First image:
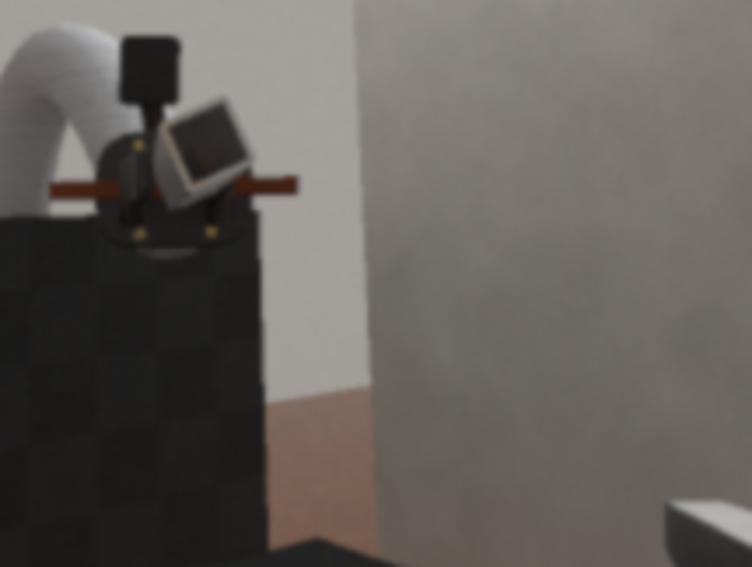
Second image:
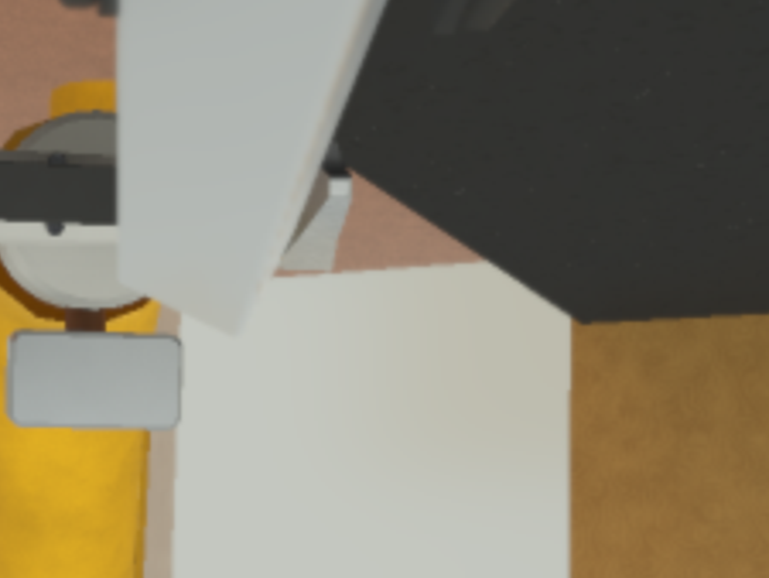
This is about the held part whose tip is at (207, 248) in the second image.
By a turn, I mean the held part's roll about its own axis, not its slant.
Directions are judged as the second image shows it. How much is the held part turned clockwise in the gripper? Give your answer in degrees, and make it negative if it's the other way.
23.5

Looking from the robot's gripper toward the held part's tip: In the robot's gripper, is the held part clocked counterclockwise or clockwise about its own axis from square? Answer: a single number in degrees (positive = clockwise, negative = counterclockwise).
23.5

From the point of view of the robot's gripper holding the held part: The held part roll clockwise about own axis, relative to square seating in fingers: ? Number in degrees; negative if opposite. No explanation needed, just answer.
23.5
